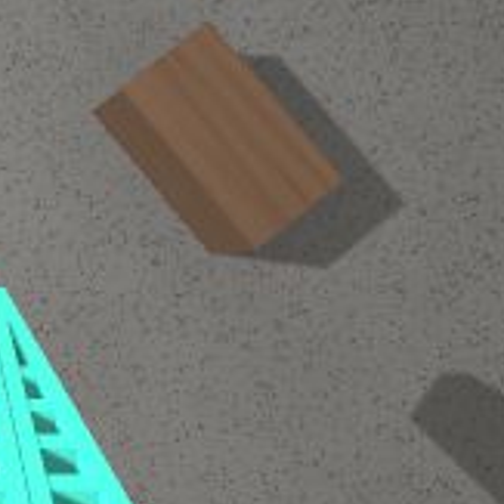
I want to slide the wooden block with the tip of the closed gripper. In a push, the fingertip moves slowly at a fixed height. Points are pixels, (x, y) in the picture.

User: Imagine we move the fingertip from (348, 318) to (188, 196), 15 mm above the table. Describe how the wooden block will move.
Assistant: It slides, and turns clockwise by about 25° (seen from above).
